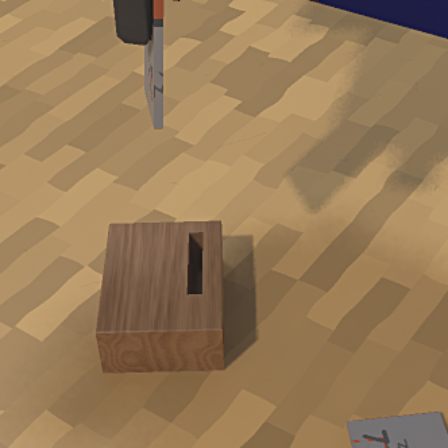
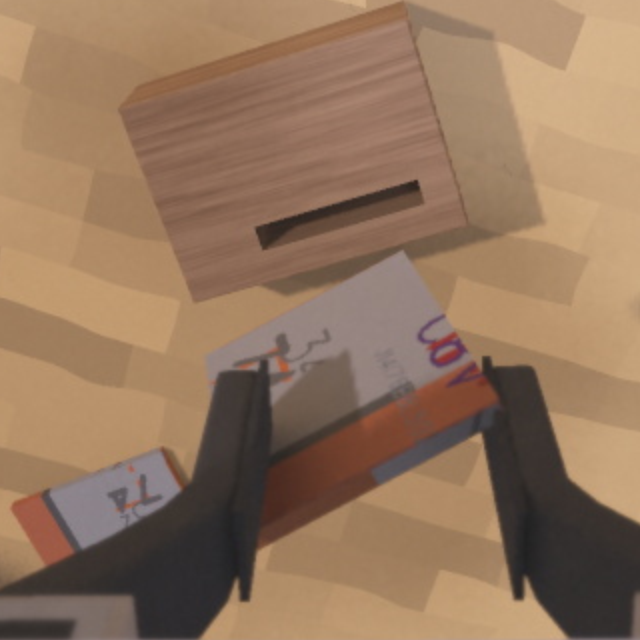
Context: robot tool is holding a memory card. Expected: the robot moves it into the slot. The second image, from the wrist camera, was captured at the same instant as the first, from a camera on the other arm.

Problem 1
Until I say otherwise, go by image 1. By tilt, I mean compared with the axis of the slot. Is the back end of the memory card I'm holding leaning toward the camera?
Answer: No.
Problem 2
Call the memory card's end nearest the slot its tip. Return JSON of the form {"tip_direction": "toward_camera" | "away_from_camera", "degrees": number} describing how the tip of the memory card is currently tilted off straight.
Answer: {"tip_direction": "toward_camera", "degrees": 11}
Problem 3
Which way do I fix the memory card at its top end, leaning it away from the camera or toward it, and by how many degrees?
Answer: Toward the camera, 11°
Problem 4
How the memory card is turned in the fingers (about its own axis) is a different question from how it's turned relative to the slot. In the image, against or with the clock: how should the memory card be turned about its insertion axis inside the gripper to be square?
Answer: with the clock
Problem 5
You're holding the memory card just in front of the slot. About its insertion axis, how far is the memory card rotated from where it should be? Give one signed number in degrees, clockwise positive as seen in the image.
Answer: -9°
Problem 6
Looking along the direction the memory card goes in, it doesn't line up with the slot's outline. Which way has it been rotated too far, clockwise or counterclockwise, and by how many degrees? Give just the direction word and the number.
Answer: counterclockwise 9
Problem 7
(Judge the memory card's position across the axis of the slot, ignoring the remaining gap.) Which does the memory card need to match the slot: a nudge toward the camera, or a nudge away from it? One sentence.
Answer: It needs a nudge toward the camera.
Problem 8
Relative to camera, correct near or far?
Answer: Near
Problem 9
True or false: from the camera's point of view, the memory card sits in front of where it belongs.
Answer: False
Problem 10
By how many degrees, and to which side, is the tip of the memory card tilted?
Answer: 5° to the left
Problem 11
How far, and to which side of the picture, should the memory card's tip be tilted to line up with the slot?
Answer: 5° to the right
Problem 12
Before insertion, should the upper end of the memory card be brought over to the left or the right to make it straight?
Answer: left
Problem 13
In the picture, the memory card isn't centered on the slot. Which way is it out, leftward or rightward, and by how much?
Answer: Leftward, 8 mm
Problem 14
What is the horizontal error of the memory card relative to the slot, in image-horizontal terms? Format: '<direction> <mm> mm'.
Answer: left 8 mm
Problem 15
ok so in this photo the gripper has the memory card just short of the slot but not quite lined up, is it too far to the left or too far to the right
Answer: too far to the left
